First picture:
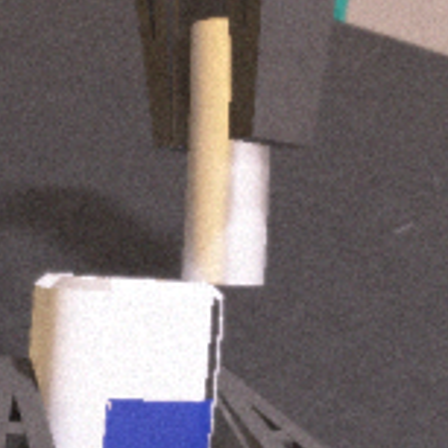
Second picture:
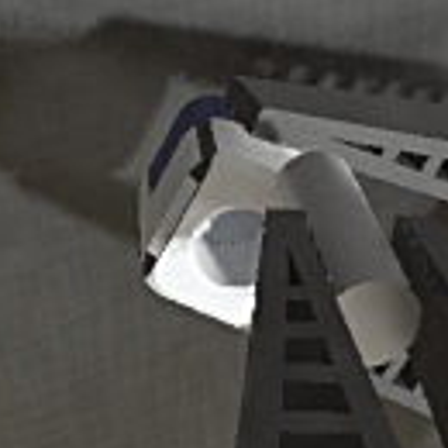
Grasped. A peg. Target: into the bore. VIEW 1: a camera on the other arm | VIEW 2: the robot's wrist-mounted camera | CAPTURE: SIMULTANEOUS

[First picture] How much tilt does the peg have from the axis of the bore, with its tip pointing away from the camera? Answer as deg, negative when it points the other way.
2
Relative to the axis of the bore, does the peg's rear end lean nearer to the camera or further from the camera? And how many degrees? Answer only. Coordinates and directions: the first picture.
2° nearer
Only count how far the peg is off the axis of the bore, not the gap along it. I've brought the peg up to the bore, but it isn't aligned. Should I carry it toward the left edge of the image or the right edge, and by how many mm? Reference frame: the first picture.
The left edge, 15.0 mm
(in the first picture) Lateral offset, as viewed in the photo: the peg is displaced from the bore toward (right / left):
Right
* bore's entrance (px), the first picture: (122, 279)
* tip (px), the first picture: (222, 282)
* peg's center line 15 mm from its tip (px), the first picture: (227, 181)
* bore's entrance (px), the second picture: (239, 252)
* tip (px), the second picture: (313, 188)
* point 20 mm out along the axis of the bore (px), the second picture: (253, 318)
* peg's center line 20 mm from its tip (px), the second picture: (341, 252)
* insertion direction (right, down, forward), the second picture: [0.03, -0.28, 0.96]
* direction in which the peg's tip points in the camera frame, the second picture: [0.00, -0.31, 0.95]
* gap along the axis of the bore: 0.4 mm
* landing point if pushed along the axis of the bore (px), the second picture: (313, 187)
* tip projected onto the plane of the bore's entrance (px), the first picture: (222, 284)
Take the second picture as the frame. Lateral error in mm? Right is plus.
13.5 mm
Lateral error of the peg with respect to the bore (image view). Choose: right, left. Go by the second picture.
Right
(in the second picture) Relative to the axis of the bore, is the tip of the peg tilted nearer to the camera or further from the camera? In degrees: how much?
2° nearer
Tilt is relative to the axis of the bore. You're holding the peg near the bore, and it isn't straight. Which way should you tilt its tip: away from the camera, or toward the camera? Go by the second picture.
away
